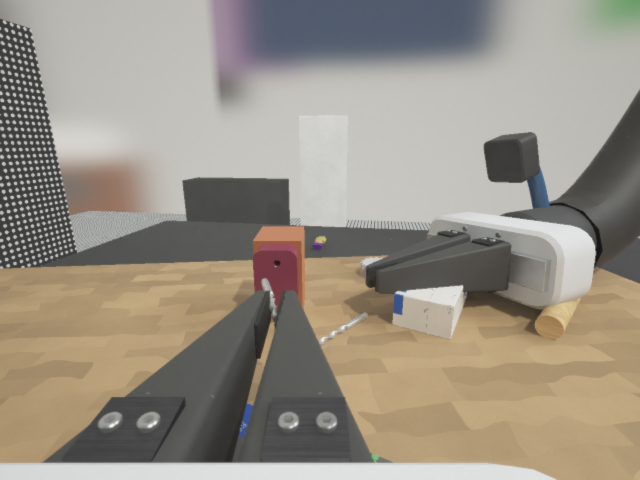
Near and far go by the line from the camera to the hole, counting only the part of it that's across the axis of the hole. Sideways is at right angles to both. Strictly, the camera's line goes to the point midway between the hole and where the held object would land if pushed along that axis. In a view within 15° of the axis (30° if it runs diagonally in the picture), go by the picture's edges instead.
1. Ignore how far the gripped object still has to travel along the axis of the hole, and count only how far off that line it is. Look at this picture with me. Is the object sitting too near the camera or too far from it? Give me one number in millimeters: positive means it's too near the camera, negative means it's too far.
-2.1 mm

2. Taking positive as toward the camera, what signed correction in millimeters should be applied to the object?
+2.1 mm

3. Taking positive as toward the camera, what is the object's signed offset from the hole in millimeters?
-2.1 mm

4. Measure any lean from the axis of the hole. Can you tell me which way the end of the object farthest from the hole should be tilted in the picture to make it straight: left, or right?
Left

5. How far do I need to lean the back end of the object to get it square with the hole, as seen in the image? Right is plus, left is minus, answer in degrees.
-12°

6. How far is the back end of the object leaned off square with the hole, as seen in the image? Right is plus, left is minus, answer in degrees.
12°

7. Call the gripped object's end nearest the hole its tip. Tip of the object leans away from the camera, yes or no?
Yes

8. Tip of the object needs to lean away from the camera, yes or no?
No

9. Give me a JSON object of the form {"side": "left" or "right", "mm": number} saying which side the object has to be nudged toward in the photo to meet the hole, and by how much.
{"side": "right", "mm": 3.1}

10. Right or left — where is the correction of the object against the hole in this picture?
Right

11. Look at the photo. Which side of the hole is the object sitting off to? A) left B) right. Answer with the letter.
A
